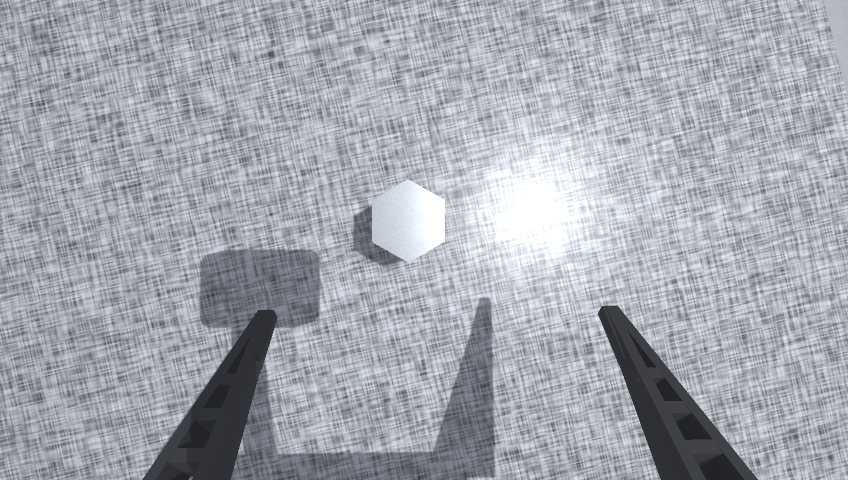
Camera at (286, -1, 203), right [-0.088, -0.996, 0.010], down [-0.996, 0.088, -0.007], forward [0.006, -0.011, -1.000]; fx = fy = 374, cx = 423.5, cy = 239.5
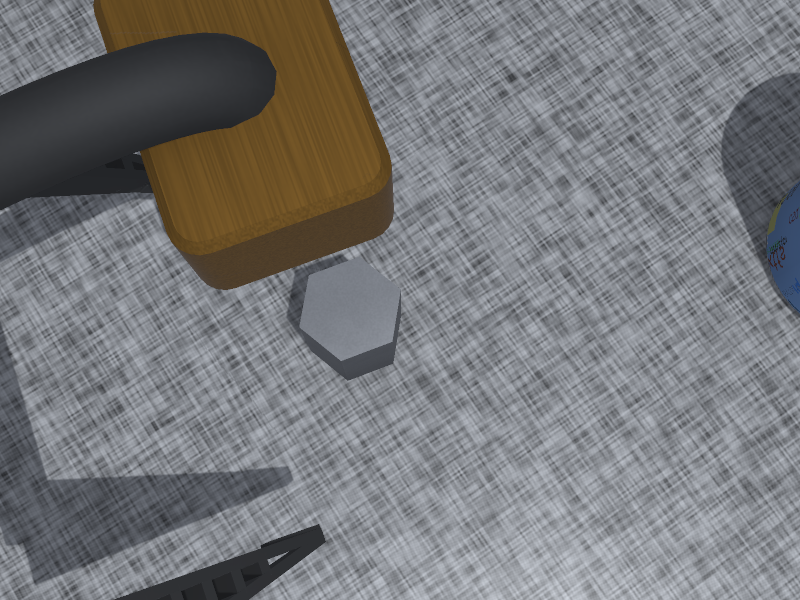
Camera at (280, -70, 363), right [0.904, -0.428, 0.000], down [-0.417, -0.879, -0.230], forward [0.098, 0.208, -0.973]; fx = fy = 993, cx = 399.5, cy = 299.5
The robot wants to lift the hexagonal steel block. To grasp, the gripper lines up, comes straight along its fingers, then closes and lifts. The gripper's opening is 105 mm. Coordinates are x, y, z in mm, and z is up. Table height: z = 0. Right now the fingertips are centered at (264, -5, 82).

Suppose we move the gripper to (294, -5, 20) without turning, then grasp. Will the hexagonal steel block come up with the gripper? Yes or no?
Yes

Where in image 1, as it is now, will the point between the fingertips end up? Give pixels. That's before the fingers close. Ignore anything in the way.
(427, 226)

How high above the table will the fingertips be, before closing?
20 mm

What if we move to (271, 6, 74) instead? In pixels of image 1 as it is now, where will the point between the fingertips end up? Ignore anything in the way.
(402, 288)

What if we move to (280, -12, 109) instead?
(464, 265)

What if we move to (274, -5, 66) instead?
(434, 275)

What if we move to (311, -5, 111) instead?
(427, 142)

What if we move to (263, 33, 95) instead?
(310, 332)

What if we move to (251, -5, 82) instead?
(441, 349)

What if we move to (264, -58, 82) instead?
(599, 297)

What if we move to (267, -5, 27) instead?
(432, 281)
